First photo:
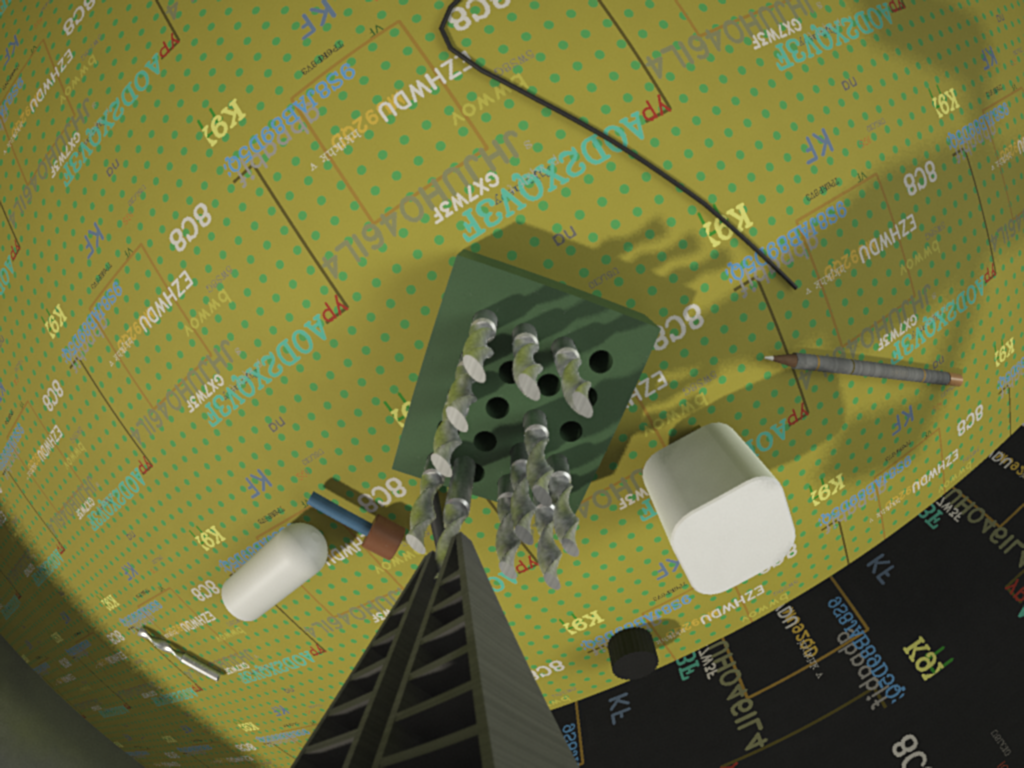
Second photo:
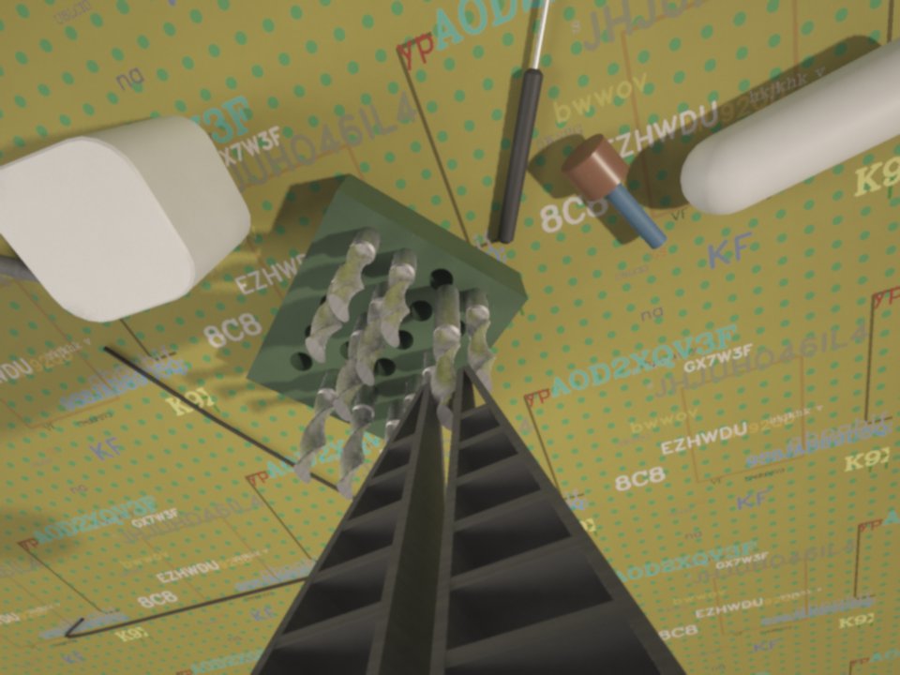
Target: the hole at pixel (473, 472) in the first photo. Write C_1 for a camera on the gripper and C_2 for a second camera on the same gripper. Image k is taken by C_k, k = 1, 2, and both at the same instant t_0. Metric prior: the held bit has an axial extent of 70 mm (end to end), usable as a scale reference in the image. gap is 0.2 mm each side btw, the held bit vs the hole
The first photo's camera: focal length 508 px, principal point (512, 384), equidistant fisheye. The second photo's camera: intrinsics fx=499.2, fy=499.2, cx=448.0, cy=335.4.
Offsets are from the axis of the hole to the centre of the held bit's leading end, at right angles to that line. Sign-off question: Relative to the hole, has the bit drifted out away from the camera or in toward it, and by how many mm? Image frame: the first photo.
In toward the camera, 4 mm
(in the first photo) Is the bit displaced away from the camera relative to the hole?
No
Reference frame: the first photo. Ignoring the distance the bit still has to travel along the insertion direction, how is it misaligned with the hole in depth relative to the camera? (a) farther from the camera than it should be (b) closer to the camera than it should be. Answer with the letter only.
b
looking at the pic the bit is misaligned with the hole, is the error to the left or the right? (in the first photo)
to the left
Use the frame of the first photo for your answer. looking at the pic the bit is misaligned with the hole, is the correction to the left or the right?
to the right
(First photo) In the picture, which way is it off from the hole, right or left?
left
